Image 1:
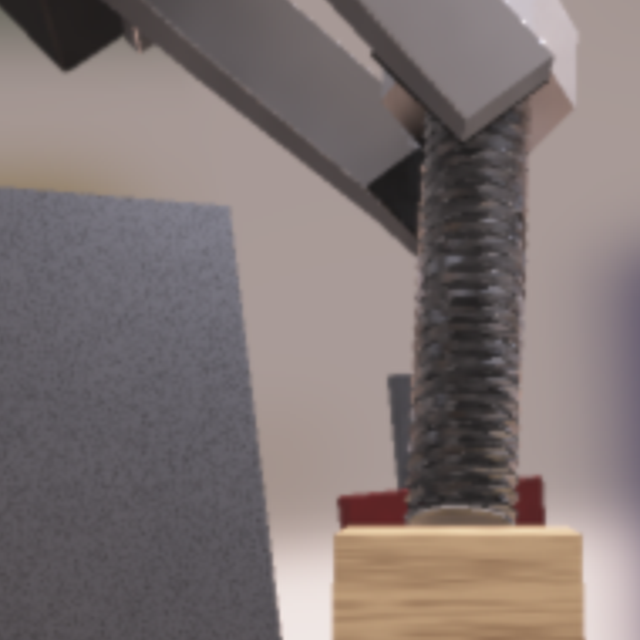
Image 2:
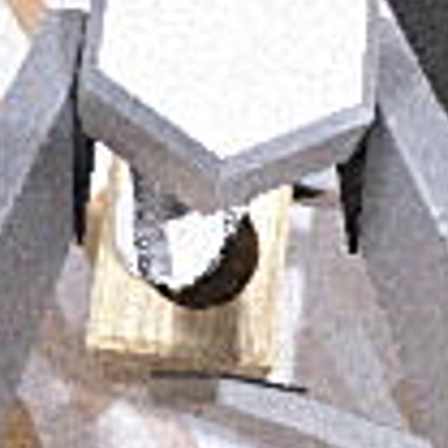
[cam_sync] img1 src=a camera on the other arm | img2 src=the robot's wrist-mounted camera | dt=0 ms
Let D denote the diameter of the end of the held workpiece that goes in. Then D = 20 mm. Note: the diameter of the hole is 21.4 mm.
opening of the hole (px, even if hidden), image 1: (453, 558)
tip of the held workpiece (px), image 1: (460, 531)
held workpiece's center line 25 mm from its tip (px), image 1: (466, 396)
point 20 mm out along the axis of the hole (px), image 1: (453, 449)
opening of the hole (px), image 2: (199, 248)
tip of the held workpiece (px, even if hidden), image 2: (173, 230)
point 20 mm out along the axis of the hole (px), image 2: (201, 226)
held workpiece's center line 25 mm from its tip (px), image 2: (184, 194)
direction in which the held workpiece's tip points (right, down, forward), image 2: [-0.08, 0.29, 0.95]
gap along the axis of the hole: 6.9 mm
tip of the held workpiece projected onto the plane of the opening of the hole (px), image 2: (173, 238)
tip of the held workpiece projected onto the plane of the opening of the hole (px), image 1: (460, 568)
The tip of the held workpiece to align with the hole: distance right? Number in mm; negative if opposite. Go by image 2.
4.6
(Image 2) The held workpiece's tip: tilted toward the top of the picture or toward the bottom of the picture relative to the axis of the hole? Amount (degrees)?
2.0° down
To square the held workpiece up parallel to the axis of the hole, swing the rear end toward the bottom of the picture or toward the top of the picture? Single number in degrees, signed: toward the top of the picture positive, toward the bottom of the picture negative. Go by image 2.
-2.0
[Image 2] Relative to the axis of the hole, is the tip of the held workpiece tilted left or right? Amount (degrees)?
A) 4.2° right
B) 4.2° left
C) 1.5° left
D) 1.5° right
B
